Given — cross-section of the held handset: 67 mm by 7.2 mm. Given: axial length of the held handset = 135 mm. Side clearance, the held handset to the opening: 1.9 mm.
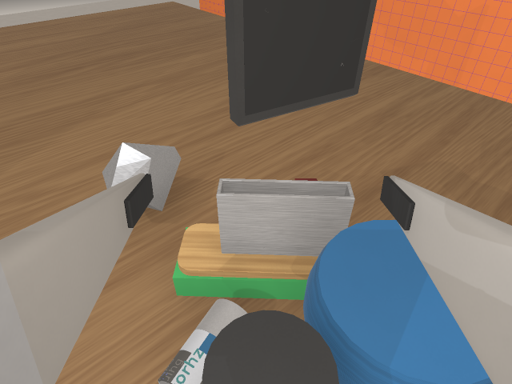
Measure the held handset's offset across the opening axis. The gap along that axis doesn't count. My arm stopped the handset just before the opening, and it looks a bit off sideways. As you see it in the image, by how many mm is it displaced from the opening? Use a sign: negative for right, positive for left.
-3.2 mm
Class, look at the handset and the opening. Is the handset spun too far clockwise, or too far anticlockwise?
anticlockwise
